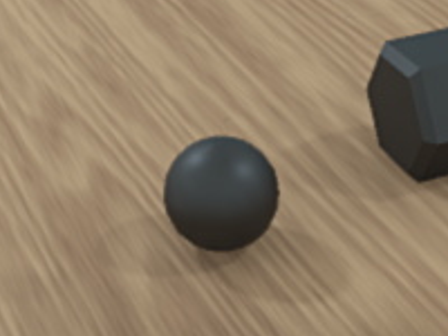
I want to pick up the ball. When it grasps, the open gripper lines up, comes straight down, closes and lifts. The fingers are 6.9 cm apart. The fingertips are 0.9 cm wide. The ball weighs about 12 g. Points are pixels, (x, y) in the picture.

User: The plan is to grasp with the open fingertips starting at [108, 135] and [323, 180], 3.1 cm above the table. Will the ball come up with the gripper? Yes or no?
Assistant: No
